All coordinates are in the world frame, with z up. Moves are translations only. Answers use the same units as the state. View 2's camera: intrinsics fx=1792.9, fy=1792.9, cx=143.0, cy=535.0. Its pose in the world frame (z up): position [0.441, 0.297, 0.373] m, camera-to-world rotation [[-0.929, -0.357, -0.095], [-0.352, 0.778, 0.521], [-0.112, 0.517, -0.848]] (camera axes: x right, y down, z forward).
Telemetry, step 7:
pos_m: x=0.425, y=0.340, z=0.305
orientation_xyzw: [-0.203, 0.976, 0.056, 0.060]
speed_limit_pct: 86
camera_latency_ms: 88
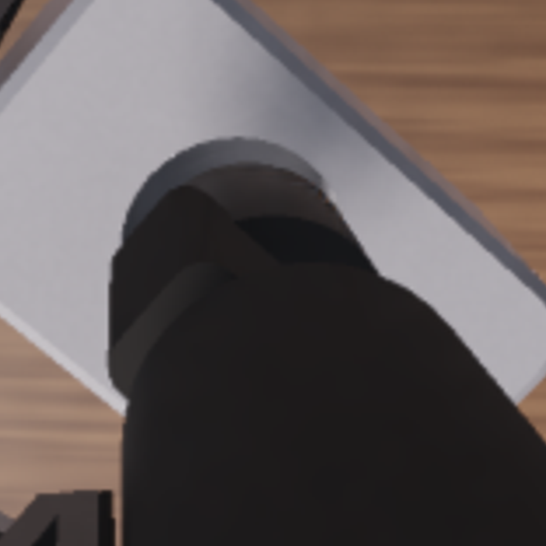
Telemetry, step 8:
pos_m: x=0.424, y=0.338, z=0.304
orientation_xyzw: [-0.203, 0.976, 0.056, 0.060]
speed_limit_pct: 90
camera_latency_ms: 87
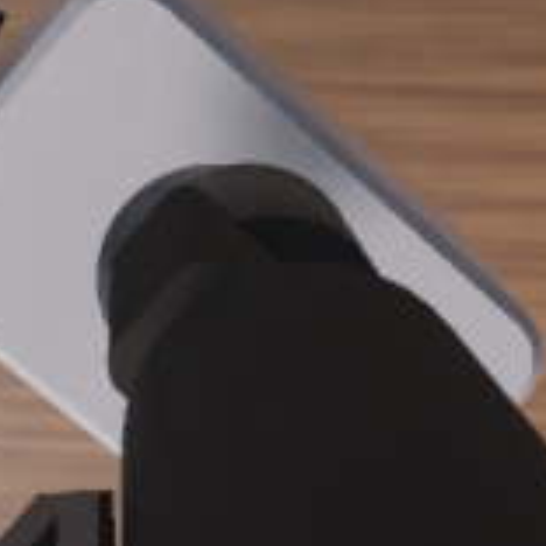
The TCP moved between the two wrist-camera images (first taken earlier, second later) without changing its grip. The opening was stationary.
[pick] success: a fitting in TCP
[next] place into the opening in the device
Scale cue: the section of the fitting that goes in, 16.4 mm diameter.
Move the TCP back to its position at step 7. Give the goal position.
x=0.425, y=0.340, z=0.305
